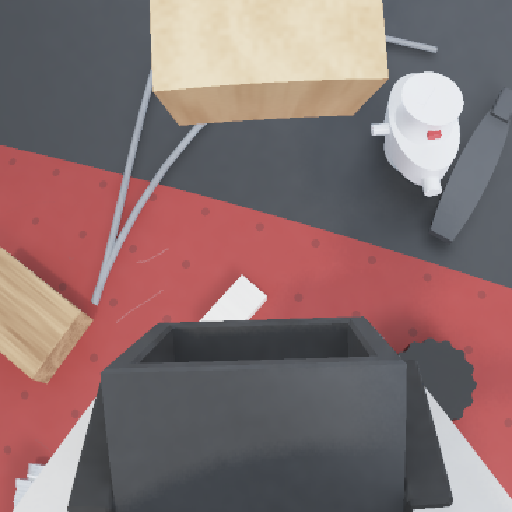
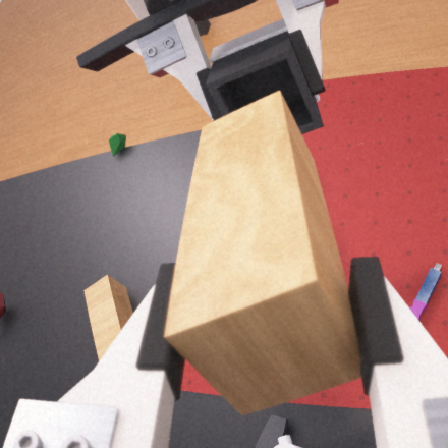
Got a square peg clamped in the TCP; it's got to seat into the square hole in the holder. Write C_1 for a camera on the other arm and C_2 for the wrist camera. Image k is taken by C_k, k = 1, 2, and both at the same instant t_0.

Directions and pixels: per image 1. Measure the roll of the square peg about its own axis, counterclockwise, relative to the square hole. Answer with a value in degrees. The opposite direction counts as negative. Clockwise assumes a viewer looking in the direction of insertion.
2
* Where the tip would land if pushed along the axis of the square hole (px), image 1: (275, 337)
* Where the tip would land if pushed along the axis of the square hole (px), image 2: (259, 107)
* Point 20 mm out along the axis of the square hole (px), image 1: (251, 182)
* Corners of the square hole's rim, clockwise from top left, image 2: (217, 88), (286, 59), (313, 122), (247, 147)
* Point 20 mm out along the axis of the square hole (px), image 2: (266, 127)
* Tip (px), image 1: (268, 103)
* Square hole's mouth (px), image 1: (256, 337)
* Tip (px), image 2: (259, 143)
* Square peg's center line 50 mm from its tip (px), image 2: (265, 240)
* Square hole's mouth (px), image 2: (266, 105)
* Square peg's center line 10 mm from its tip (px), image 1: (264, 29)

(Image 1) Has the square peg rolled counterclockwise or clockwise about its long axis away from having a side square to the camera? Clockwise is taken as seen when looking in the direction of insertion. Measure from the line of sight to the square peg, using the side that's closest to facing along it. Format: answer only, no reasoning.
Counterclockwise

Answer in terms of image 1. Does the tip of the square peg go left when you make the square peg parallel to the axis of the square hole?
Yes

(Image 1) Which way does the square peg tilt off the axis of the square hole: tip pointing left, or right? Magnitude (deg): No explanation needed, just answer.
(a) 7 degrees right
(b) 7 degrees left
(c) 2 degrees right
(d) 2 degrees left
c
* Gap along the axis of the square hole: 30.2 mm

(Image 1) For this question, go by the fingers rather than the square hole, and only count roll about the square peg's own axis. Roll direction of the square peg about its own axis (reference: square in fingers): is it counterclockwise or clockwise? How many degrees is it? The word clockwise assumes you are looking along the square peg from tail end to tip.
Counterclockwise, 23 degrees
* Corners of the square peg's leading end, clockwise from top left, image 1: (153, 91), (388, 78), (352, 115), (179, 125)
